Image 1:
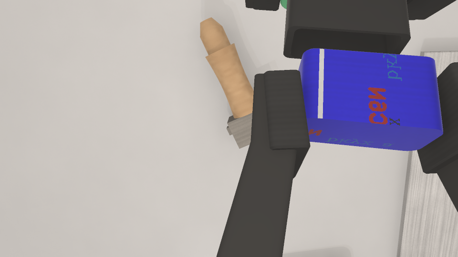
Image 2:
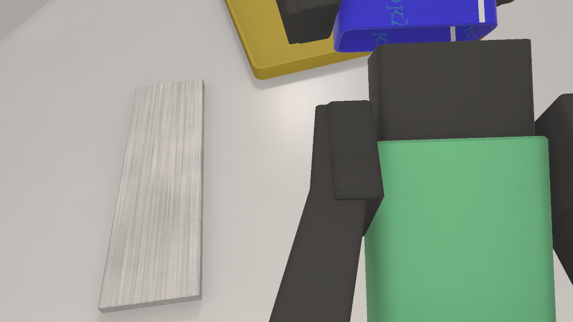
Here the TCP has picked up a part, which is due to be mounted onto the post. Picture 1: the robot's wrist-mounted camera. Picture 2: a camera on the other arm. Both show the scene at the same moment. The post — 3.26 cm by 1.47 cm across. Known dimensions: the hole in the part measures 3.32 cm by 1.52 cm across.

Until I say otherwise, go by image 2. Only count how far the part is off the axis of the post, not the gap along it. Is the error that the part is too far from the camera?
Yes
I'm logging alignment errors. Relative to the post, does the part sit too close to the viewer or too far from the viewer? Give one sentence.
It sits too far from the viewer.
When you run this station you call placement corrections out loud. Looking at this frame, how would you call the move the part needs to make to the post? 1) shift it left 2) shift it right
2
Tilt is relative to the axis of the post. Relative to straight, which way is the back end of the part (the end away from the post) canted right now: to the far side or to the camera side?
Far side
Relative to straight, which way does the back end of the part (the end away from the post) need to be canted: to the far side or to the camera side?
Camera side
